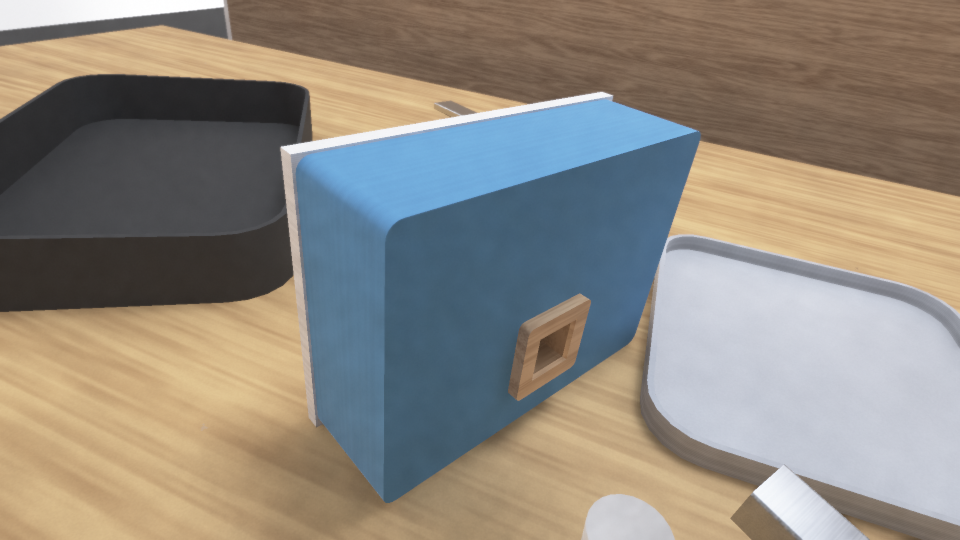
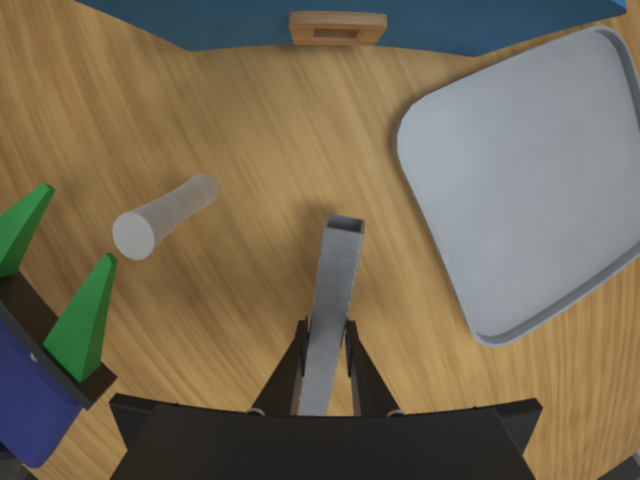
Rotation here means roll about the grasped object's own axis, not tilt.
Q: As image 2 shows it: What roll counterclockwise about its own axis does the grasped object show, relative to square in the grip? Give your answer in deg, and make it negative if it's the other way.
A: -7

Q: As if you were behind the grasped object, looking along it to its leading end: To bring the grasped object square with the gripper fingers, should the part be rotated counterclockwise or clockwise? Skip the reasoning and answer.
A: clockwise

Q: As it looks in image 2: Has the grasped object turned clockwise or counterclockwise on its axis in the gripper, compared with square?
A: clockwise

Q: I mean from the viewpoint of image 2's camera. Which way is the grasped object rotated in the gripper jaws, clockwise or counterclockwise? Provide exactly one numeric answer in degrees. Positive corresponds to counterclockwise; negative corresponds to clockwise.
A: -7

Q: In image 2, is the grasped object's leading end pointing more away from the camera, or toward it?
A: toward
